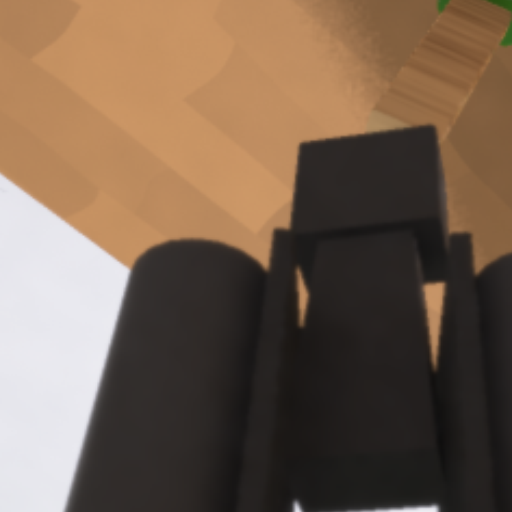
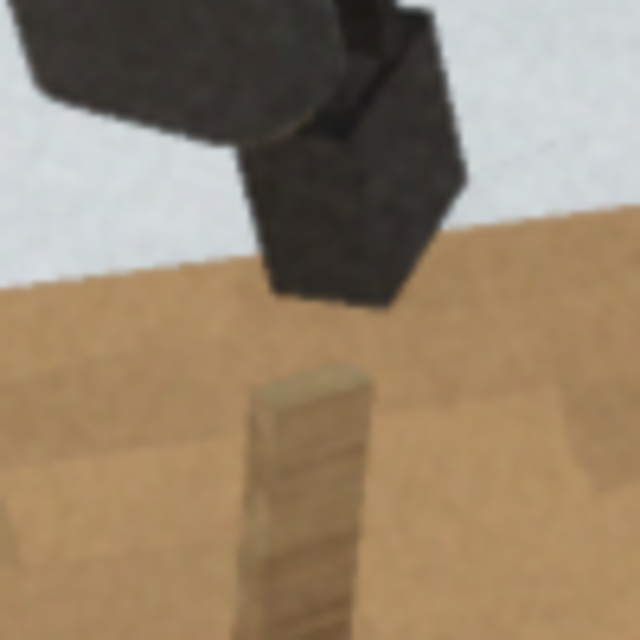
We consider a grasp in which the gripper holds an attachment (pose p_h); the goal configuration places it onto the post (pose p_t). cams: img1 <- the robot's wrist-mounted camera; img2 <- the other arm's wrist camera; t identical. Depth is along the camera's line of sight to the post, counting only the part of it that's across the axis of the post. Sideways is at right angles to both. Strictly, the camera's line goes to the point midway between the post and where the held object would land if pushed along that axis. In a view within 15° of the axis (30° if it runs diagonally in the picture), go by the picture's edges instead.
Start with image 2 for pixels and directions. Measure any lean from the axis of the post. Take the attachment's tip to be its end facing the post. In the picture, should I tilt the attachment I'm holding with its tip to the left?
Yes

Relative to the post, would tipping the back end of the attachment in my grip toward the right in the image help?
Yes

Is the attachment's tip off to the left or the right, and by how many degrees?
The right, 15°

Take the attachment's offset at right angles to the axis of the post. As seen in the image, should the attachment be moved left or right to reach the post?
Left

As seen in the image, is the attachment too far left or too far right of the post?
Too far right

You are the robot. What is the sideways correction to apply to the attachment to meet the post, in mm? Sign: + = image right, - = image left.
-3.5 mm

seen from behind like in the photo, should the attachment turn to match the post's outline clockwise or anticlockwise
clockwise

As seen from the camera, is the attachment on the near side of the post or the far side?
near

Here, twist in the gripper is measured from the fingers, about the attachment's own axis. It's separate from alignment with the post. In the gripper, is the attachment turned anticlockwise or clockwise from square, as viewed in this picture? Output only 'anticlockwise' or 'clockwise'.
anticlockwise

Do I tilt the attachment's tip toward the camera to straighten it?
Yes.

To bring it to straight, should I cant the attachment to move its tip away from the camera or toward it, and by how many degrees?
Tip toward the camera, 14°

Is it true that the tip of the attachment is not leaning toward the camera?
Yes
